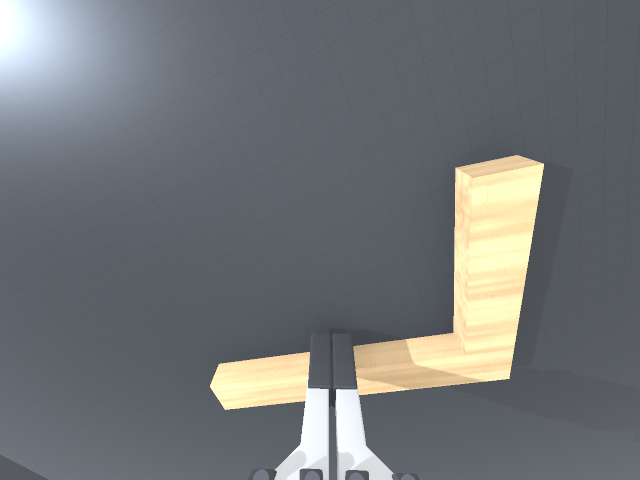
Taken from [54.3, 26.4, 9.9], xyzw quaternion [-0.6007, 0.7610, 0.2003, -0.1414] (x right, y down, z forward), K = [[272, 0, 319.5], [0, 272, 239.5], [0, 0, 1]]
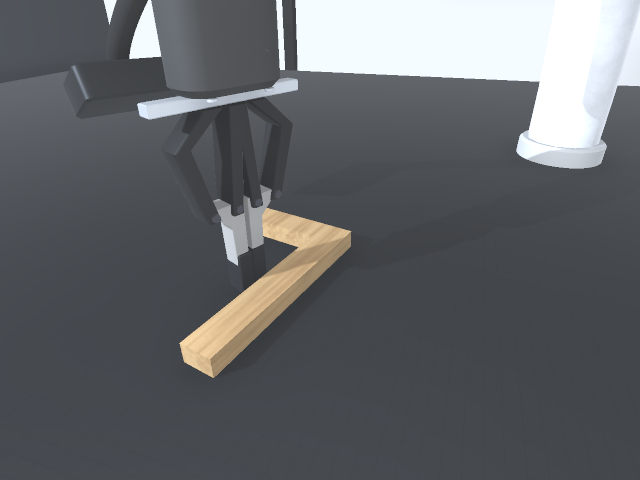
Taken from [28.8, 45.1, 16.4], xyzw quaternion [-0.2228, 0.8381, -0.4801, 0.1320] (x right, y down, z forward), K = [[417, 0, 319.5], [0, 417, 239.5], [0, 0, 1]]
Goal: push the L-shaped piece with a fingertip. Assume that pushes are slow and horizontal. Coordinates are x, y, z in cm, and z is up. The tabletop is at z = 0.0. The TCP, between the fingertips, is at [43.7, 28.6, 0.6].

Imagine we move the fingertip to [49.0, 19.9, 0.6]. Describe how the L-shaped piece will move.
It slides, and turns clockwise by about 15° (seen from above).

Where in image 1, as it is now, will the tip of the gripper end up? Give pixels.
[535, 208]

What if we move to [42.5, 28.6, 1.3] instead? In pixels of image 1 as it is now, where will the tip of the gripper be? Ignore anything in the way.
[337, 372]

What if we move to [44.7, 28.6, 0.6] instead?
[327, 329]
